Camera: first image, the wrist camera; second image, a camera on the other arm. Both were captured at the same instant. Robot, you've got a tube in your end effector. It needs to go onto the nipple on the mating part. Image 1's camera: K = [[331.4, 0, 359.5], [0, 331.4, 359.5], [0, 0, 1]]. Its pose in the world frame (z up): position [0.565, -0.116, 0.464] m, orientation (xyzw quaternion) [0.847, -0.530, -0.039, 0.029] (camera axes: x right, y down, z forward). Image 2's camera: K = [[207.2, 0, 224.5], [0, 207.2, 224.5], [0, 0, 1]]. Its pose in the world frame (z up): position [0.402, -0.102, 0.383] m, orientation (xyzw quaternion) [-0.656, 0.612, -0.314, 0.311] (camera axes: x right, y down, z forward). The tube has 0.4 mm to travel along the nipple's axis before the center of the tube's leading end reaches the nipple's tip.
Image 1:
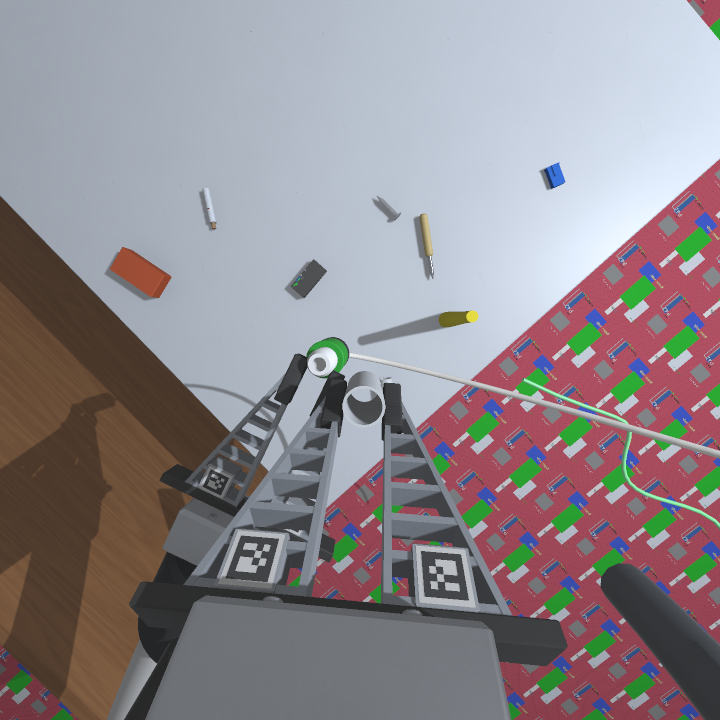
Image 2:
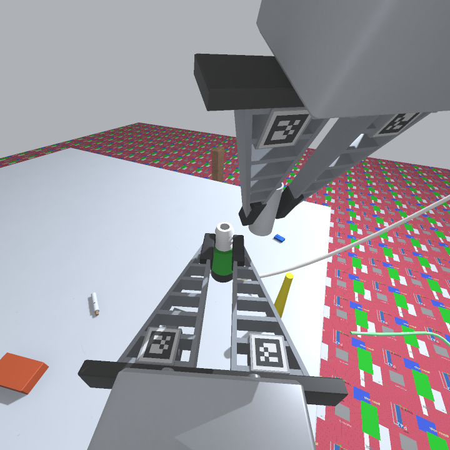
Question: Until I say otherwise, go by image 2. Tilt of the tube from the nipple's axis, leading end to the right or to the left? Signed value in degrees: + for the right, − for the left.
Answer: -2
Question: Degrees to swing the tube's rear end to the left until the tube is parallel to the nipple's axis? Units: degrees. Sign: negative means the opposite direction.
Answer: +2
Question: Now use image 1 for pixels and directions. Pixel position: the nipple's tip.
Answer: [319, 364]
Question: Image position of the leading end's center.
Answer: [364, 387]
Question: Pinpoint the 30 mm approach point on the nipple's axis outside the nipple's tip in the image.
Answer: [308, 373]
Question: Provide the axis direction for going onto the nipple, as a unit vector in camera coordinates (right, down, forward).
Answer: [0.05, -0.12, 0.99]
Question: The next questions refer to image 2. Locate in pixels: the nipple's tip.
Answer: [224, 226]
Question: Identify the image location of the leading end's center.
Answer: [260, 228]
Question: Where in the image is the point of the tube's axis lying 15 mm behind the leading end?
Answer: [263, 213]
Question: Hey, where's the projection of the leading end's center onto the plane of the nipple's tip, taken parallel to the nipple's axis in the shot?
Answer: [260, 229]
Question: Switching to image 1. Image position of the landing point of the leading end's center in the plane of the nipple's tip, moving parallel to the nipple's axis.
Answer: [364, 387]
